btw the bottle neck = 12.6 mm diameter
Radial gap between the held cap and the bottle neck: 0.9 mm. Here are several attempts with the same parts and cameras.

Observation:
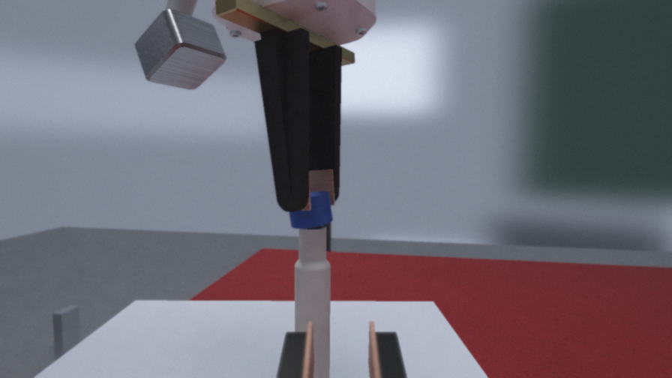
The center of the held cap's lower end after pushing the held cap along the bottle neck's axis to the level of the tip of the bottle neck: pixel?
(312, 227)

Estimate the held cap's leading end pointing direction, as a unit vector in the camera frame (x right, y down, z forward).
[0.15, 0.98, 0.10]

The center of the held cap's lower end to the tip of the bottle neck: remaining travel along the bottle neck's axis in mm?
2 mm

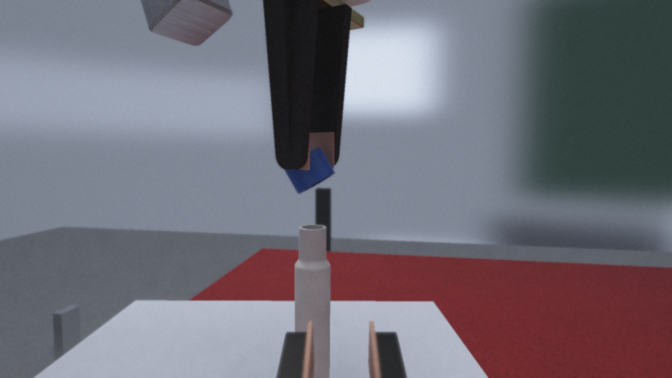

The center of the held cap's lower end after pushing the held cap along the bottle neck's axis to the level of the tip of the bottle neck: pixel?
(316, 227)

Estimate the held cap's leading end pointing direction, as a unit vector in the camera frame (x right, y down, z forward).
[0.50, 0.87, -0.03]

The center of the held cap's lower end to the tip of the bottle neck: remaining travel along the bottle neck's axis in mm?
20 mm

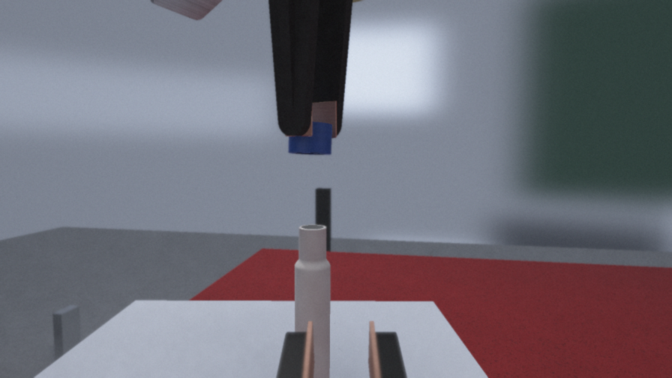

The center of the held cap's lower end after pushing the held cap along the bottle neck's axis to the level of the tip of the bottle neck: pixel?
(309, 227)

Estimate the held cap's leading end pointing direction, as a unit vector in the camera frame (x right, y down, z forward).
[-0.04, 1.00, 0.03]

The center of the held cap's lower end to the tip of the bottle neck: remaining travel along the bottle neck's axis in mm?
33 mm

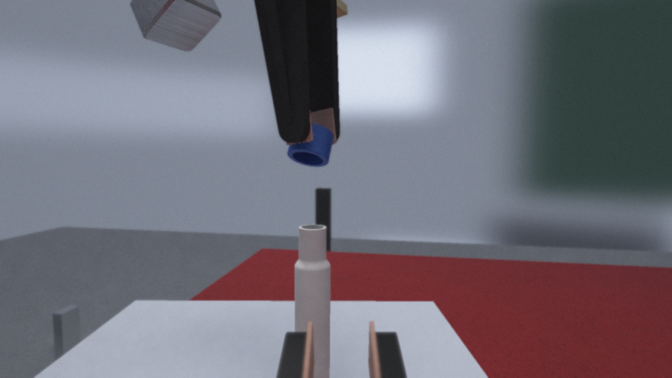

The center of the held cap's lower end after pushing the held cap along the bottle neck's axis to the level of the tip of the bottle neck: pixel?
(307, 226)

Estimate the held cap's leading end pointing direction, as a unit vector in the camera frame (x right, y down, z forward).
[-0.19, 0.93, -0.31]

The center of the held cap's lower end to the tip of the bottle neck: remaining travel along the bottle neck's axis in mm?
31 mm
